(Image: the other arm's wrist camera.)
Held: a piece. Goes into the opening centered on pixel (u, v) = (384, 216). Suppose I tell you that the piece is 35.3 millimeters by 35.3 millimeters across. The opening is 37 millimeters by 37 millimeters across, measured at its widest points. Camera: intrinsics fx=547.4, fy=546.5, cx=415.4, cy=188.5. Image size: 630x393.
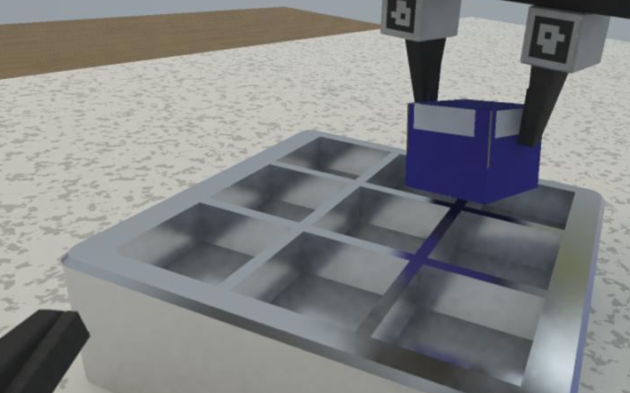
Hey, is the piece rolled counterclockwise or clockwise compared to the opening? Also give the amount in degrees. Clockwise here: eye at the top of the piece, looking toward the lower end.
21° clockwise
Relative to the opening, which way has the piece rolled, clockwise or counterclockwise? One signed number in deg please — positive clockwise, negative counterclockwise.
21
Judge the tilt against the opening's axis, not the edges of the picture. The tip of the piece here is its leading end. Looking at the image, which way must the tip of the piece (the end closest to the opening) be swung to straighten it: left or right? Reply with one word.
left
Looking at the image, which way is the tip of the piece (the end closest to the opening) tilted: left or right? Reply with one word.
right
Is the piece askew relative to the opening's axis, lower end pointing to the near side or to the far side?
near side
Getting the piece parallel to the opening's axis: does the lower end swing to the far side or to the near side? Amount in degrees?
11° to the far side
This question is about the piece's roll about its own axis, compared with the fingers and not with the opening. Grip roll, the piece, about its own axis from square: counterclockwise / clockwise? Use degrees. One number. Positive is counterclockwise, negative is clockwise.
-7
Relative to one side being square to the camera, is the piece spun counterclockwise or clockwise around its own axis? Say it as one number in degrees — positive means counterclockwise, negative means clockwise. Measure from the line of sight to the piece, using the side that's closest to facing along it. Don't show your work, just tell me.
-34
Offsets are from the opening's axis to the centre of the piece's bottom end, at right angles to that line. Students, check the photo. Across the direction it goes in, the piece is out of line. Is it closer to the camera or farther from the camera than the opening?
Farther
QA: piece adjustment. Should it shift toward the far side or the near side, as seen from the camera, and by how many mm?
Near side, 18 mm
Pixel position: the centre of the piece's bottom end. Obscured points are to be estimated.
[472, 187]
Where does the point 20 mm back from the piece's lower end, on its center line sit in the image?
[475, 133]
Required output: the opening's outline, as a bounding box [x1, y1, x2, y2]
[310, 186, 450, 254]
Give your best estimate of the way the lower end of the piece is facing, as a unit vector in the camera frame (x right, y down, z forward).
[-0.03, 0.97, 0.24]
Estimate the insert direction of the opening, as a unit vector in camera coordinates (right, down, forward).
[-0.09, 0.91, 0.41]
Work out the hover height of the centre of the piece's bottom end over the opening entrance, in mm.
7
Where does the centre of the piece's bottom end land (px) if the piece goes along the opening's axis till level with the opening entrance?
[469, 203]
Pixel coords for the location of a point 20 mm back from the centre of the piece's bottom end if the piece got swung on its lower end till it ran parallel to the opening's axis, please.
[479, 136]
